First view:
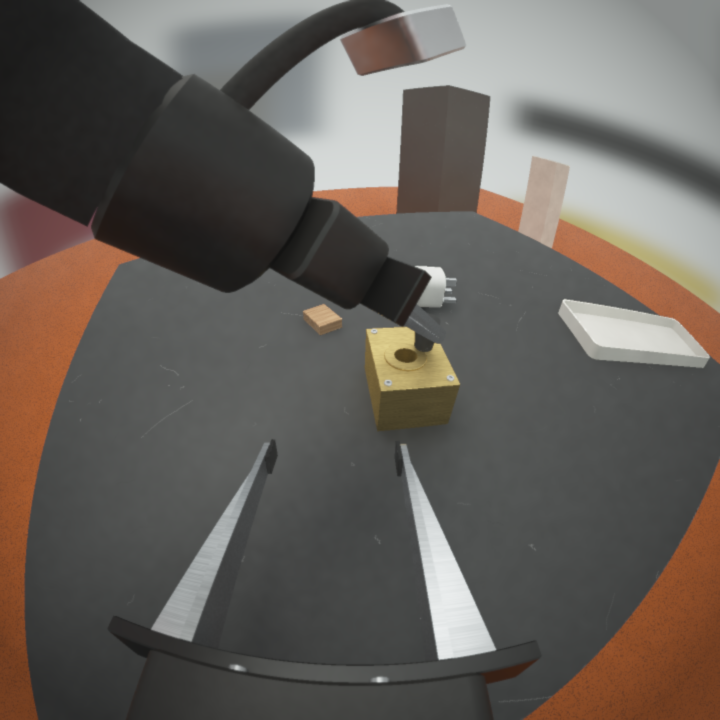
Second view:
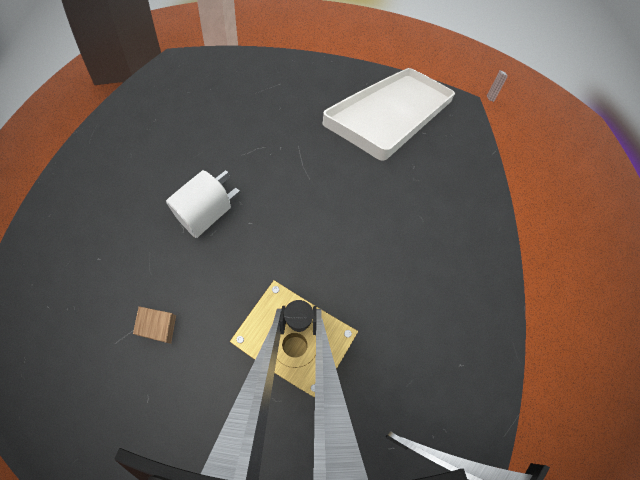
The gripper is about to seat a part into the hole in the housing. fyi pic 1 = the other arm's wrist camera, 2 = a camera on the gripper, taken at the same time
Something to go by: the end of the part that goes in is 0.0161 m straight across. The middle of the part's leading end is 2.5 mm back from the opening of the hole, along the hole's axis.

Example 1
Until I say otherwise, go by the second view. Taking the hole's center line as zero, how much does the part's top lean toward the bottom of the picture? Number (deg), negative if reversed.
-1.3
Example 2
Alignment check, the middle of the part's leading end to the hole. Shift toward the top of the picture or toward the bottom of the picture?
Down
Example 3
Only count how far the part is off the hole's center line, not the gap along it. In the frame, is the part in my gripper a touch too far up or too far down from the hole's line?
up
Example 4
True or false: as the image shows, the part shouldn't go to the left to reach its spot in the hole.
False
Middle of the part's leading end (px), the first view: (423, 346)
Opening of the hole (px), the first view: (405, 355)
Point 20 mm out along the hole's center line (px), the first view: (408, 331)
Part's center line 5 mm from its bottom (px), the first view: (424, 340)
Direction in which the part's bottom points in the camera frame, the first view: [-0.04, 0.78, 0.62]
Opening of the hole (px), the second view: (294, 345)
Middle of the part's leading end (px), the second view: (298, 321)
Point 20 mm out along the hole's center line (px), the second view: (294, 341)
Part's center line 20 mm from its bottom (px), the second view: (298, 314)
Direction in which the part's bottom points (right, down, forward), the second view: [-0.07, 0.49, 0.87]
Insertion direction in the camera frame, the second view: [-0.07, 0.47, 0.88]
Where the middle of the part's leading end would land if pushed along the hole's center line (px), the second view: (299, 322)
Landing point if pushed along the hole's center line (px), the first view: (422, 349)
